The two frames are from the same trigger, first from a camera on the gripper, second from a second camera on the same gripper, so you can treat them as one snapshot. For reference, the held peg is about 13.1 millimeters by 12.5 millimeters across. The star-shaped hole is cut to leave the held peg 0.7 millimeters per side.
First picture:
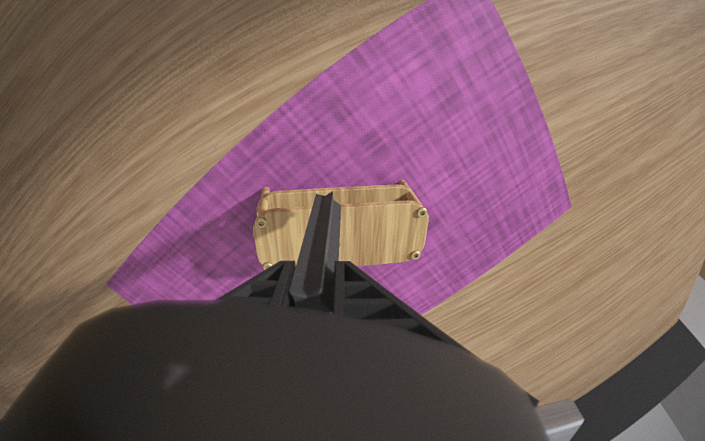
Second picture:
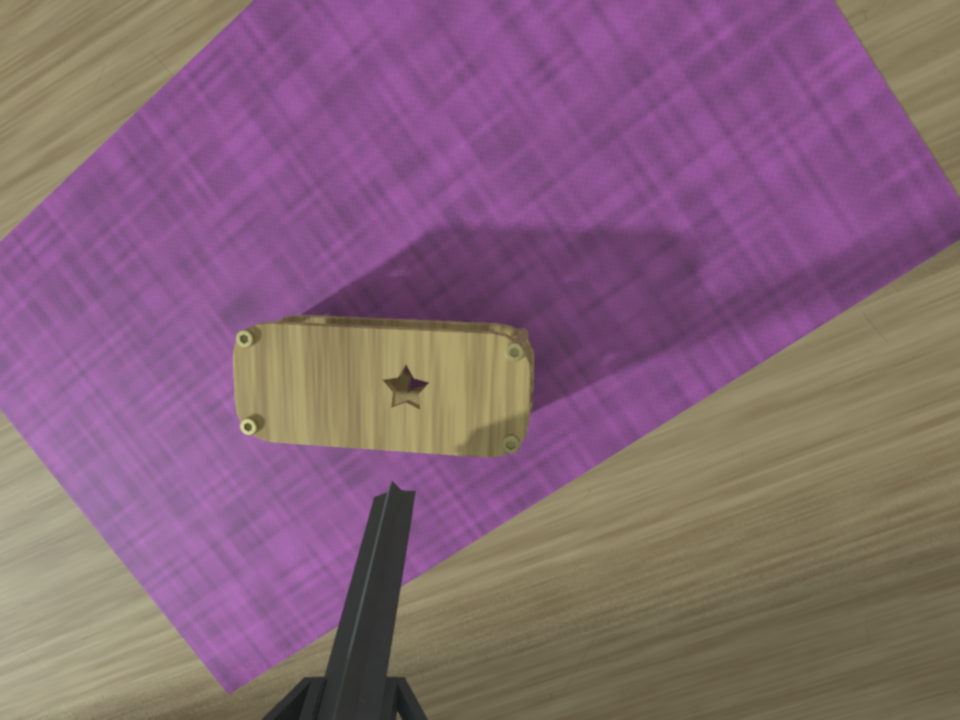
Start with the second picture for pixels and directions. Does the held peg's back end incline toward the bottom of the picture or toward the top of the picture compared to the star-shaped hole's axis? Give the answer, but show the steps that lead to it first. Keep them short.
Tip at [396, 498]
50 mm back along its center line: [370, 621]
If it were straight, that would be at [337, 588]
The difference has a component of 33.4 px toward the bottom of the picture
At about 4.01 px/mm, that's 33.4 / 4.01 = 8.3 mm
Its back end leans asin(8.3 / 50) = 10° that way, so its tip points toward the top of the picture
Answer: Down
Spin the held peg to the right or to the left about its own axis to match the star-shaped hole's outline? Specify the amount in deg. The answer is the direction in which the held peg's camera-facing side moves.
10° right
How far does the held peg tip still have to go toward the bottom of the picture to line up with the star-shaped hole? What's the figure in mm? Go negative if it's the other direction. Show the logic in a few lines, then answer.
Tip at [396, 498], star-shaped hole at [405, 388]
Gap along the axis ≈ 13.3 mm
Pushed straight in, it lands at [407, 482]
Its miss has a component of 93.4 px toward the bottom of the picture
Scale that way ≈ 2.95 px/mm
Offset = 93.4 / 2.95 = 31.7 mm
Answer: -31.7
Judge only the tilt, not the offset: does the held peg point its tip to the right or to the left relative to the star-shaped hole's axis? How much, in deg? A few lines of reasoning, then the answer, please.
Tip at [396, 498]
50 mm back along its center line: [370, 621]
If it were straight, that would be at [337, 588]
The difference has a component of 29.8 px to the right
At about 4.27 px/mm, that's 29.8 / 4.27 = 7.0 mm
Its back end leans asin(7.0 / 50) = 8° that way, so its tip points to the left
Answer: 8° left
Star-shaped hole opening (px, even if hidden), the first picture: [326, 242]
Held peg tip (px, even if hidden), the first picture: [326, 202]
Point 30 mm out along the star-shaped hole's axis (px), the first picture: [332, 277]
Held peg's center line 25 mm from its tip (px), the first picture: [323, 222]
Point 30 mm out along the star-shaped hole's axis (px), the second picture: [378, 413]
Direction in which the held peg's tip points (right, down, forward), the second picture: [-0.01, -0.34, 0.94]
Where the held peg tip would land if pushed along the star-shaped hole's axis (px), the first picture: [324, 190]
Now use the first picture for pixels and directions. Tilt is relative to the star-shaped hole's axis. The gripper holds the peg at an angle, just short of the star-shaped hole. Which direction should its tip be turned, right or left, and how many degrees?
Left, 7 degrees
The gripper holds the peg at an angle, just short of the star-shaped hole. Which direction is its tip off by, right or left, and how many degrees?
Right, 7 degrees
